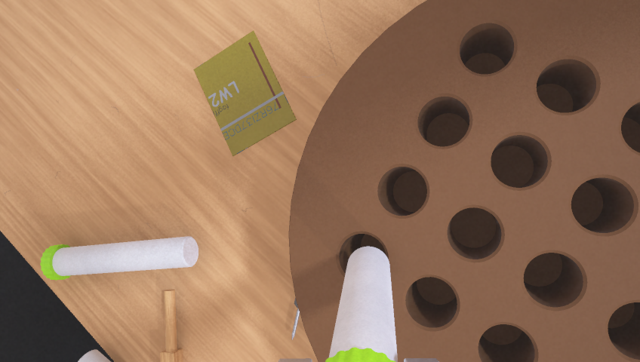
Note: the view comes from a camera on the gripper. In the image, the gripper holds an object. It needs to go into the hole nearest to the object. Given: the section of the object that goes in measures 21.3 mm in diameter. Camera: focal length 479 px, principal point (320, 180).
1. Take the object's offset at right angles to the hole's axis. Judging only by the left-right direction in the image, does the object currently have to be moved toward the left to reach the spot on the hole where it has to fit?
Yes

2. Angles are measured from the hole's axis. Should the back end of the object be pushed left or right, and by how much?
Left, 10°

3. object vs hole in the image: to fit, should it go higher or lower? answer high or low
high

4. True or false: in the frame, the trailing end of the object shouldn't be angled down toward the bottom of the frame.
True

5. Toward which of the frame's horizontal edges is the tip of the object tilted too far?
Toward the top edge
